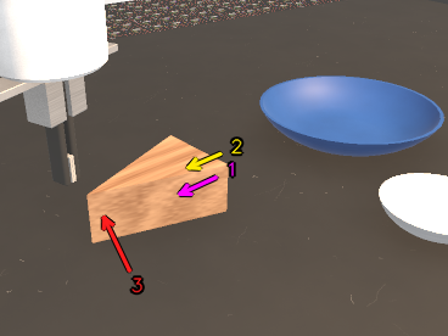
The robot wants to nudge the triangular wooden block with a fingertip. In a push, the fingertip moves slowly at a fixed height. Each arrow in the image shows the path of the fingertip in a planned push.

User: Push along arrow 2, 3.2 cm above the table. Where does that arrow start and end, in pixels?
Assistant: From (220, 153) to (188, 167)

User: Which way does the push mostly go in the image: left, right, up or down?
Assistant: left

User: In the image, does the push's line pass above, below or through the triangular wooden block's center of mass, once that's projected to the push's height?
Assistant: Through it

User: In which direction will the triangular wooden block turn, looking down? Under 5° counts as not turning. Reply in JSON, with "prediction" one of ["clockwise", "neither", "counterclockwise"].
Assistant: {"prediction": "neither"}
